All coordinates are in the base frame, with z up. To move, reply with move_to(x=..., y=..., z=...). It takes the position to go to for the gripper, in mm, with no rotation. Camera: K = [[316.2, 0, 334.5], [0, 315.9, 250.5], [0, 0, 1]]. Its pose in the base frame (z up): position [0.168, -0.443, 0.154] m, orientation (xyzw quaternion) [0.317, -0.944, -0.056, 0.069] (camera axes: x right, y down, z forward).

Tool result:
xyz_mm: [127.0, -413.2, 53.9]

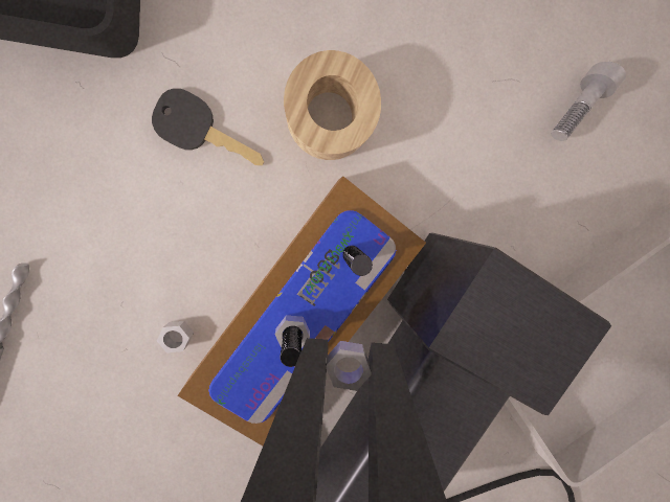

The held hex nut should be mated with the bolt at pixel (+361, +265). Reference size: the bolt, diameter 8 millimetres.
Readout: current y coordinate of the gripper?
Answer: -413.2
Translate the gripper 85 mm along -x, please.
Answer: move_to(x=42.0, y=-413.2, z=53.9)
